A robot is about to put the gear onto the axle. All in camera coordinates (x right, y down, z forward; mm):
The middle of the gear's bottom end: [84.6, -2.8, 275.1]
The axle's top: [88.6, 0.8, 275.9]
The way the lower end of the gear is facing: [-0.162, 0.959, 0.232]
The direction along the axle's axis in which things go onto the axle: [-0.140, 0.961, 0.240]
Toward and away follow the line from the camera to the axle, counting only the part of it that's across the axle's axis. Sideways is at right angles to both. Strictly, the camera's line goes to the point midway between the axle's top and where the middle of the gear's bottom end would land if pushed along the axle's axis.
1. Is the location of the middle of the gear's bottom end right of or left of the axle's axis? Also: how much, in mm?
Left, 4.3 mm

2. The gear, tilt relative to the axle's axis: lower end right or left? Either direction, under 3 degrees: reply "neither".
neither

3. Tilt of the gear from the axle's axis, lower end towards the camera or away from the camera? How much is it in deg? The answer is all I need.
Towards, 1 degree
